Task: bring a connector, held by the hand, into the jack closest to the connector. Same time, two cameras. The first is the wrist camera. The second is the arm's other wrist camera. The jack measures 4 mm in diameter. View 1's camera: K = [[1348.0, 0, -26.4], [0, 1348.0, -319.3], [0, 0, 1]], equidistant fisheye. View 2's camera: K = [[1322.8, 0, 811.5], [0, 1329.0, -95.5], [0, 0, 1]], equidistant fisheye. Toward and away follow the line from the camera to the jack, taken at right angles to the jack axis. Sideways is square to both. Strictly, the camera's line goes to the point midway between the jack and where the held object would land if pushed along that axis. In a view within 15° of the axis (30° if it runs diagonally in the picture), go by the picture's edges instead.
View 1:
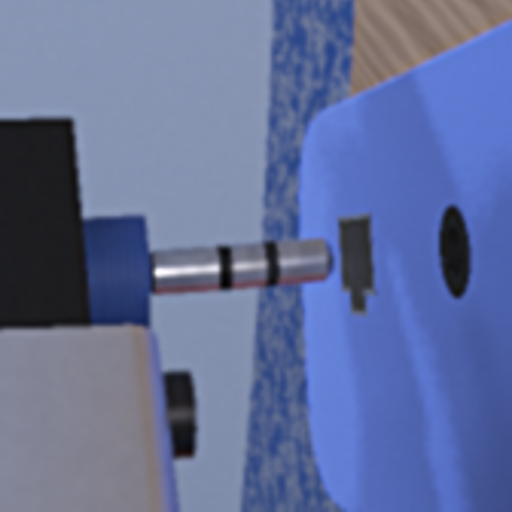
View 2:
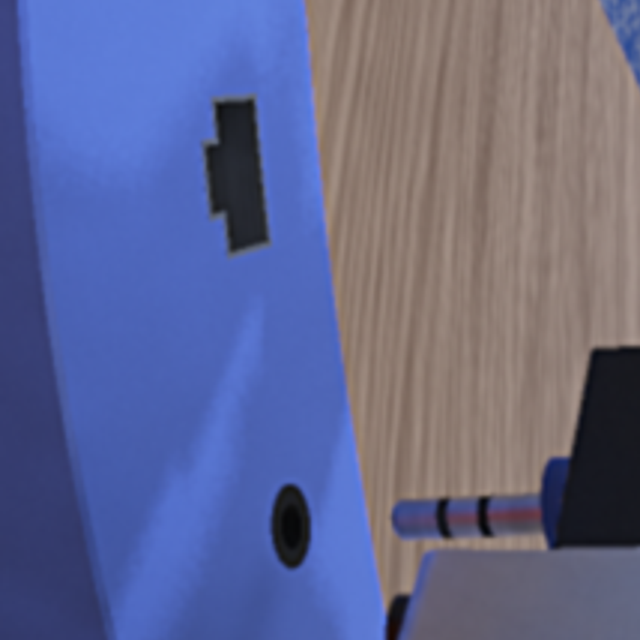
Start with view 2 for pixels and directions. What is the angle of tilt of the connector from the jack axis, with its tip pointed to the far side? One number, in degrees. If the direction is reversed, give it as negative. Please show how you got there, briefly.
Tip at [397, 519]
10 mm back along its center line: [511, 515]
If it were straight, that would be at [512, 520]
The difference has a component of 0.8 px to the near side
At about 3.9 px/mm, that's 0.8 / 3.9 = 0.2 mm
Its back end leans asin(0.2 / 10) = 1° that way, so its tip points to the far side
Answer: 1
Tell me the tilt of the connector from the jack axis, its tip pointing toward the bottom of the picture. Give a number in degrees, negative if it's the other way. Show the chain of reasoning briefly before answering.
Tip at [397, 519]
10 mm back along its center line: [511, 515]
If it were straight, that would be at [512, 520]
The difference has a component of 5.0 px toward the top of the picture
At about 12.23 px/mm, that's 5.0 / 12.23 = 0.4 mm
Its back end leans asin(0.4 / 10) = 2° that way, so its tip points toward the bottom of the picture
Answer: 2
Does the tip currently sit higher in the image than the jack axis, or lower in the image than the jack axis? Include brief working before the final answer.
Tip at [397, 519], jack at [291, 526]
Gap along the axis ≈ 9.7 mm
Pushed straight in, it lands at [292, 516]
Its miss has a component of 10.5 px toward the top of the picture
Scale that way ≈ 11.62 px/mm
Offset = 10.5 / 11.62 = 0.9 mm
Answer: Higher
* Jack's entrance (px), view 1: [454, 251]
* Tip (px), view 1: [330, 258]
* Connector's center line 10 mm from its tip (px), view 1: [199, 269]
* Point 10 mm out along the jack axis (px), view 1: [329, 265]
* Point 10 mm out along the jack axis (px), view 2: [399, 530]
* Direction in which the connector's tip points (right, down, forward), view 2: [-0.99, 0.15, 0.06]
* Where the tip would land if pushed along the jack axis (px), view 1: [451, 245]
